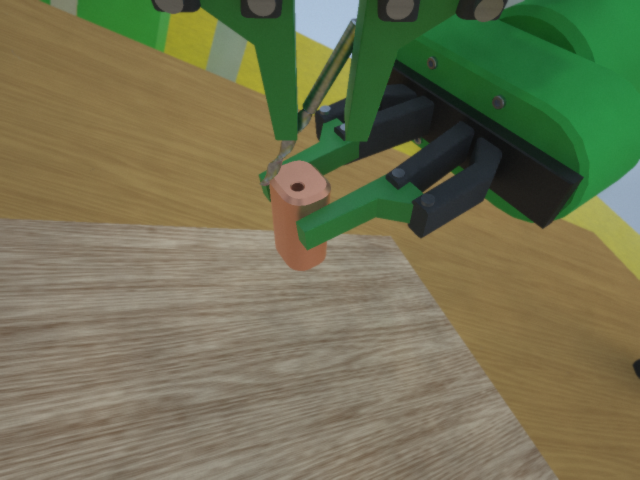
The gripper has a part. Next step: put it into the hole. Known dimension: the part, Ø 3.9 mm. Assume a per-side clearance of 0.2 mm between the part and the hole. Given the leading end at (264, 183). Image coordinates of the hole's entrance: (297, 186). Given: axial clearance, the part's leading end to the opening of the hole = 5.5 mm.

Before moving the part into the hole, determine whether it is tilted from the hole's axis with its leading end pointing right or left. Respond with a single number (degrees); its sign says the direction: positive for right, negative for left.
-28
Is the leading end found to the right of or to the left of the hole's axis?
left
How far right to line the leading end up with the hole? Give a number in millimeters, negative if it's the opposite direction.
11
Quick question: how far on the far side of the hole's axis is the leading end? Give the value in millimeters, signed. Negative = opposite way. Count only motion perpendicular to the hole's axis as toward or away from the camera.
-4
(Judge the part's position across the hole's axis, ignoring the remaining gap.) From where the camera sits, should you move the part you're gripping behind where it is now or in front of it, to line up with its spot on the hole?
Behind
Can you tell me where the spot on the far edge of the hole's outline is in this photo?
(297, 182)
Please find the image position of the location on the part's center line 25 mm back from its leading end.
(300, 122)
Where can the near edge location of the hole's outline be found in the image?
(297, 190)
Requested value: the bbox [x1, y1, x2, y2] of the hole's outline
[291, 182, 303, 190]
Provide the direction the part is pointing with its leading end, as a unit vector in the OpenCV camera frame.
[-0.49, 0.56, 0.67]
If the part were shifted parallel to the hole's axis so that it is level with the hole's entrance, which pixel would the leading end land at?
(265, 196)
